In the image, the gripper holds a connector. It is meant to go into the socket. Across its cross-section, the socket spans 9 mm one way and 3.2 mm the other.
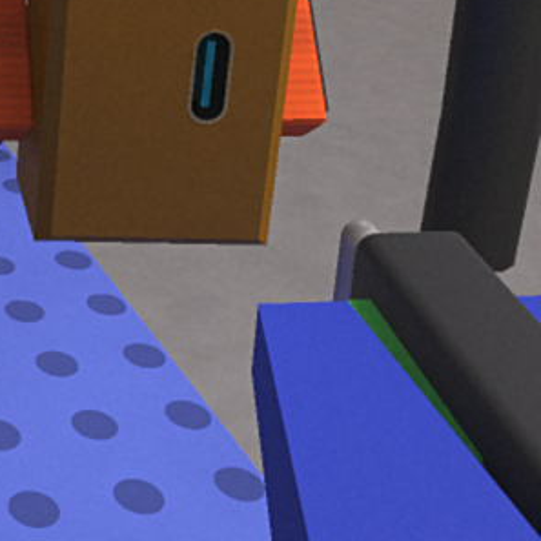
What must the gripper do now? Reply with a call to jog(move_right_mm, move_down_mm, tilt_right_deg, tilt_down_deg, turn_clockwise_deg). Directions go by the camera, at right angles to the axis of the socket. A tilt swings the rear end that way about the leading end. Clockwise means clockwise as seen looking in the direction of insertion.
jog(-2.4, -3.5, -1, -3, 3)
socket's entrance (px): x=210, y=77
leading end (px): x=352, y=267
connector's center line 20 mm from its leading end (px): x=494, y=466
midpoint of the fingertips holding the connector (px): x=419, y=326
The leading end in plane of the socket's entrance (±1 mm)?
no
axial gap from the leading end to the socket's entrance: 28.9 mm
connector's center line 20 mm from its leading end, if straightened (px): x=492, y=451
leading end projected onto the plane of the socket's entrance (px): x=233, y=111
